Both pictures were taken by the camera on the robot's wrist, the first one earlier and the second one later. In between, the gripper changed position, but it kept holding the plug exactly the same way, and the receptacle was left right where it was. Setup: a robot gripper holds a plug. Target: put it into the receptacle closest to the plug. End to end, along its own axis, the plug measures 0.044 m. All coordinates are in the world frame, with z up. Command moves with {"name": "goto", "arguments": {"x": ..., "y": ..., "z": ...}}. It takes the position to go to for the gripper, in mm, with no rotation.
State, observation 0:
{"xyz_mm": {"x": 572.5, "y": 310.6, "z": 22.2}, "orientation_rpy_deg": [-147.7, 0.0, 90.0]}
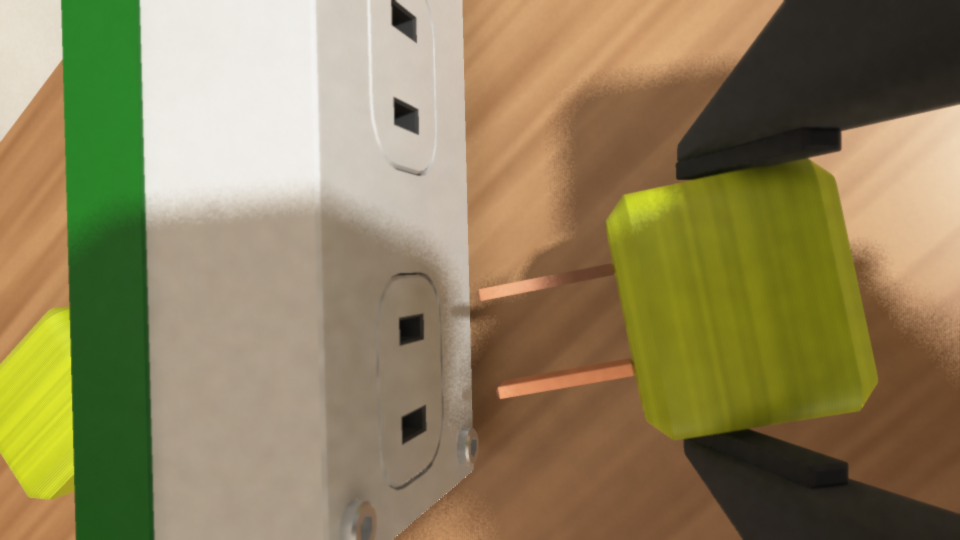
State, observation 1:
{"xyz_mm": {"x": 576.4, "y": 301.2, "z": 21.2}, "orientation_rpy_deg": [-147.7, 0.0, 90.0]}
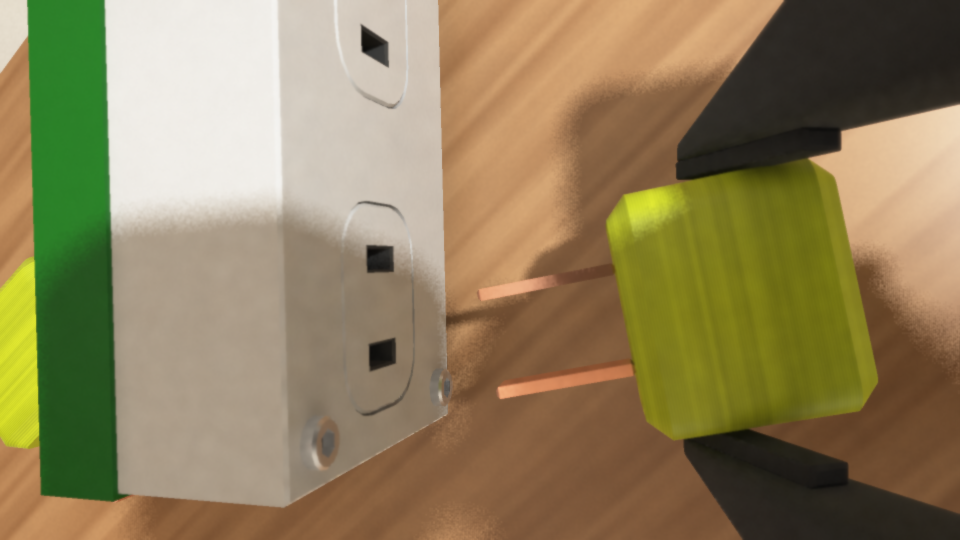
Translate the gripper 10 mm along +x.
{"name": "goto", "arguments": {"x": 586.4, "y": 301.2, "z": 21.2}}
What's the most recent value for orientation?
[-147.7, 0.0, 90.0]
